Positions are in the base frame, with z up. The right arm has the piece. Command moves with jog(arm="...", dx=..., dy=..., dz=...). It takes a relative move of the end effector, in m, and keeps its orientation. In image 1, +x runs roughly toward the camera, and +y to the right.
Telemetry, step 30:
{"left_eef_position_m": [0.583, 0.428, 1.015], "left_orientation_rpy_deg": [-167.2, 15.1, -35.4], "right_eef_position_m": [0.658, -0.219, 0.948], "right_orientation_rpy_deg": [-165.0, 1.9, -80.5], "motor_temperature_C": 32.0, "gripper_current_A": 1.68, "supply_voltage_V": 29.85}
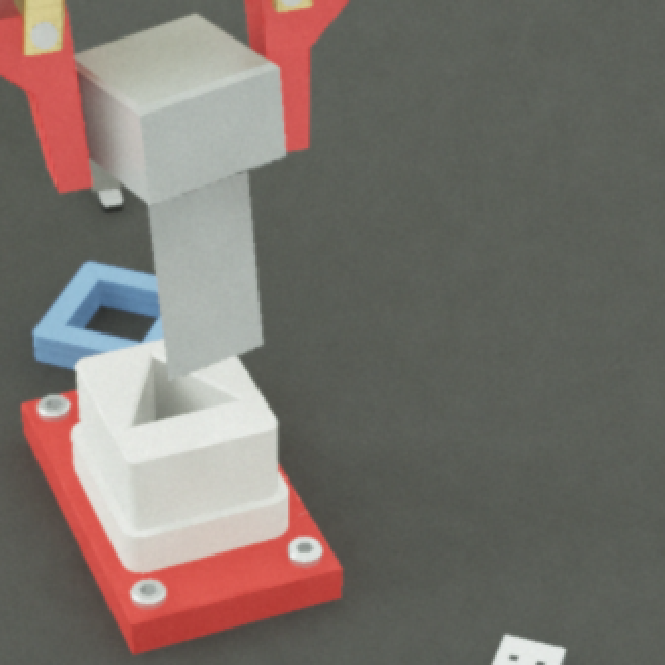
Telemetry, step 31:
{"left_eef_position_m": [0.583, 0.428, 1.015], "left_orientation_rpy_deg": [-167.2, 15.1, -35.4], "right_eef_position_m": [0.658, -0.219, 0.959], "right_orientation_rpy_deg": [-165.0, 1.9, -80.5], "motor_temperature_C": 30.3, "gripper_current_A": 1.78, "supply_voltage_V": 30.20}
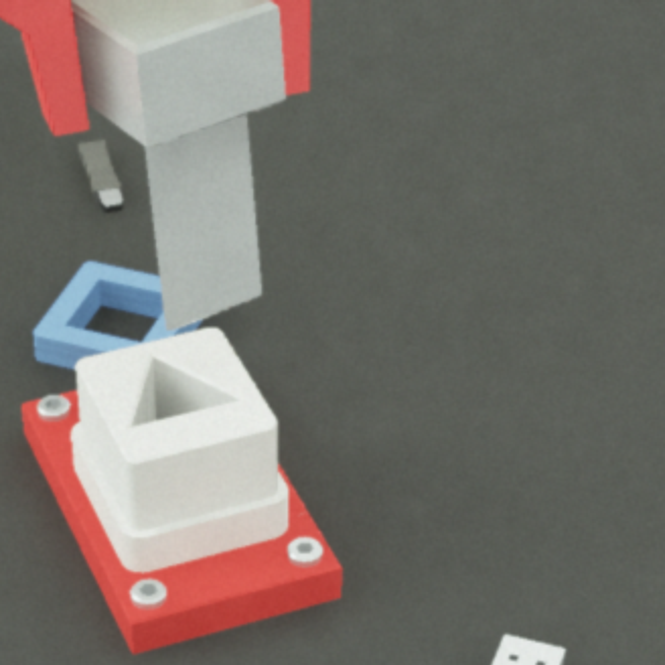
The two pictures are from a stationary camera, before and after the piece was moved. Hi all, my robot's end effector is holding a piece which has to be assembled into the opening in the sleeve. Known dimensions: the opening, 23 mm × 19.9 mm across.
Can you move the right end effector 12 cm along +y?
jog(arm="right", dx=0.000, dy=0.120, dz=0.000)
